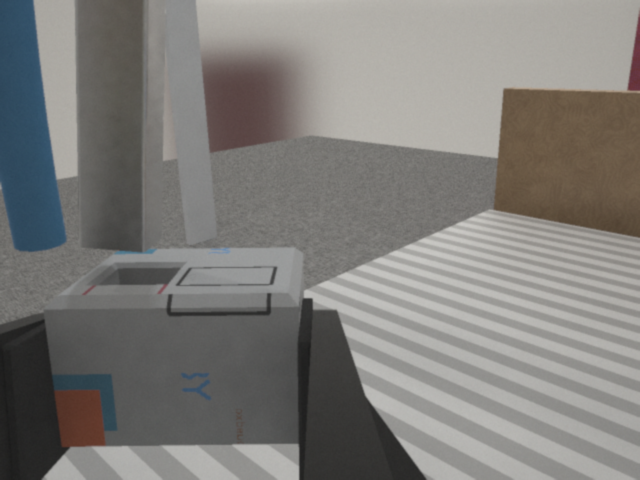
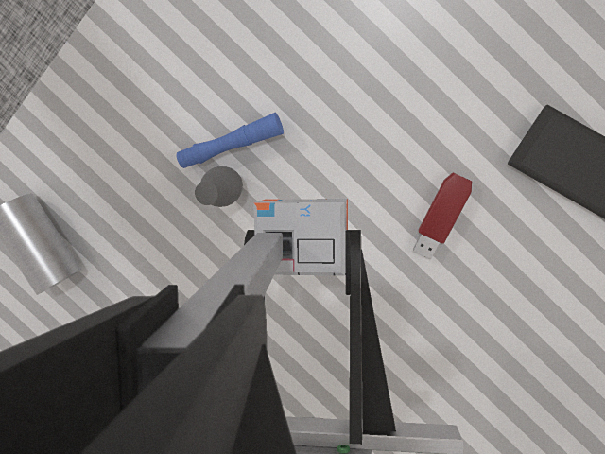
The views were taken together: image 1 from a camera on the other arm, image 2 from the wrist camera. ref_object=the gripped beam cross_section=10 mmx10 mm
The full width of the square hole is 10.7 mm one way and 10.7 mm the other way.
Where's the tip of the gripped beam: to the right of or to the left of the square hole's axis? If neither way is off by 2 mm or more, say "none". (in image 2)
left
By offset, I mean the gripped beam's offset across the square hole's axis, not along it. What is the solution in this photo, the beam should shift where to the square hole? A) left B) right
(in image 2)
B
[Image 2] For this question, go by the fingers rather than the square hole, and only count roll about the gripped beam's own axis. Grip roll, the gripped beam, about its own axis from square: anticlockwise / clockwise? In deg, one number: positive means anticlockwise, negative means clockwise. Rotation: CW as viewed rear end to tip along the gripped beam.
0
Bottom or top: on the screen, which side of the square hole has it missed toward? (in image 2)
top
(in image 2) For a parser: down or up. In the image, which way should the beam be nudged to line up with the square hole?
down
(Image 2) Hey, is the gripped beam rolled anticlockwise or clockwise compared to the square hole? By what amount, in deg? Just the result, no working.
0°
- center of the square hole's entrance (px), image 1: (139, 272)
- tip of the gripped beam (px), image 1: (122, 242)
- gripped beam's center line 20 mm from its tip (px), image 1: (122, 113)
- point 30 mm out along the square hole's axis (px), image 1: (122, 76)
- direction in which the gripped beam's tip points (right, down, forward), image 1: [-0.09, 0.97, 0.23]
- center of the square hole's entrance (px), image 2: (278, 245)
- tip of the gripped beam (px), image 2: (269, 245)
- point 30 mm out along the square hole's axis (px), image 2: (261, 259)
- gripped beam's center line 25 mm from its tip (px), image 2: (261, 257)
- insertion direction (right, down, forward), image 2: [0.13, -0.12, 0.98]
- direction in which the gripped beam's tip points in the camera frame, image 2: [0.04, -0.12, 0.99]
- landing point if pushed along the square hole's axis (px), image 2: (272, 243)
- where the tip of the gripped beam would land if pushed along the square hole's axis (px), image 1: (125, 271)
